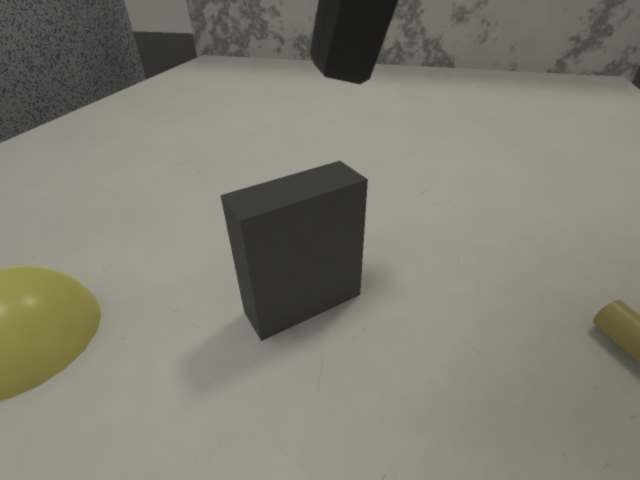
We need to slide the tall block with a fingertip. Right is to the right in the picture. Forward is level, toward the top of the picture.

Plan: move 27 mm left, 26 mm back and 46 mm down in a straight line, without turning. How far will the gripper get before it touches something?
All the way
